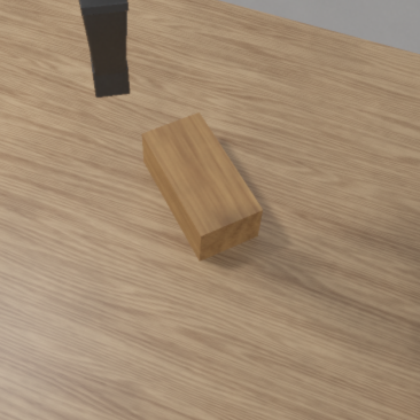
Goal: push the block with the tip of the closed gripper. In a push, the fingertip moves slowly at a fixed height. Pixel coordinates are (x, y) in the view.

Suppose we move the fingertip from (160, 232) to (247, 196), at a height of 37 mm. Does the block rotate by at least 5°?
Yes
